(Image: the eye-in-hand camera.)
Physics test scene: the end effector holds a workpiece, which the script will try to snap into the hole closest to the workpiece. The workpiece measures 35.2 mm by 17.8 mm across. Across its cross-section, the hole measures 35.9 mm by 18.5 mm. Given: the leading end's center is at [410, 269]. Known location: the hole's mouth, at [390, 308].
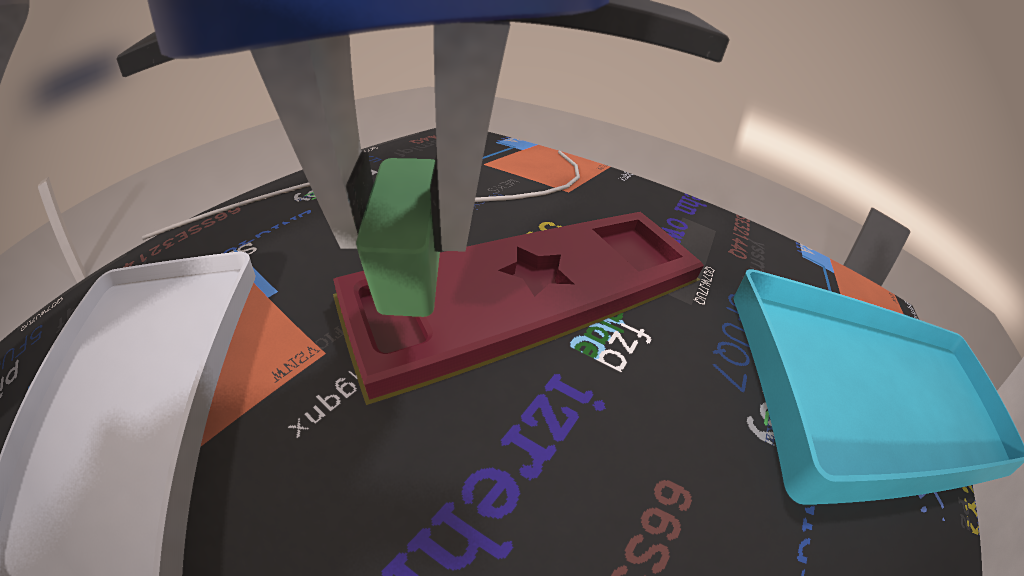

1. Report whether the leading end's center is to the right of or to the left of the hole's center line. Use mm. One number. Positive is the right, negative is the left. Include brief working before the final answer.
Leading end at [410, 269], hole at [390, 308]
Gap along the axis ≈ 22.8 mm
Pushed straight in, it lands at [413, 317]
Its miss has a component of 22.3 px to the right
Scale that way ≈ 2.7 px/mm
Offset = 22.3 / 2.7 = 8.3 mm
Final answer: +8.3
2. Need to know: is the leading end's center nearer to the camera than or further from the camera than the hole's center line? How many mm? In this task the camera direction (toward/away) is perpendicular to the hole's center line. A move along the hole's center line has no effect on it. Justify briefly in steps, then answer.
Leading end at [410, 269], hole at [390, 308]
Gap along the axis ≈ 22.8 mm
Pushed straight in, it lands at [413, 317]
Its miss has a component of 10.5 px nearer to the camera
Scale that way ≈ 1.98 px/mm
Offset = 10.5 / 1.98 = 5.3 mm
Final answer: nearer, 5.3 mm
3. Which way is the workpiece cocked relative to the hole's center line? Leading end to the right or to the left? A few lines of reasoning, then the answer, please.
Leading end at [410, 269]
30 mm back along its center line: [401, 201]
If it were straight, that would be at [408, 185]
The difference has a component of 8.1 px to the left
At about 3.69 px/mm, that's 8.1 / 3.69 = 2.2 mm
Its back end leans asin(2.2 / 30) = 4° that way, so its leading end points to the right
Final answer: right
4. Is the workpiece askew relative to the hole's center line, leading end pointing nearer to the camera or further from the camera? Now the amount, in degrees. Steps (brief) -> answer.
If it were straight, the workpiece would be seen about 50° from end-on
It's seen about 37° from end-on
Its back end leans 50 - 37 = 13° nearer to the camera, so its leading end points further from the camera
Final answer: further, 13 degrees
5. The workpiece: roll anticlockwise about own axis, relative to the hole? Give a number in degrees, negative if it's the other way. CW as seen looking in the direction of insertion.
-26
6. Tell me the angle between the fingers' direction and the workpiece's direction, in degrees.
4 degrees
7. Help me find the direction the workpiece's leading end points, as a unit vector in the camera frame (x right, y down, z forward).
[-0.13, 0.56, 0.82]
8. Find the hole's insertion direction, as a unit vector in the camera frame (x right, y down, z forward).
[-0.14, 0.74, 0.66]
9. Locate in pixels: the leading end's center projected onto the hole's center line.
[385, 260]
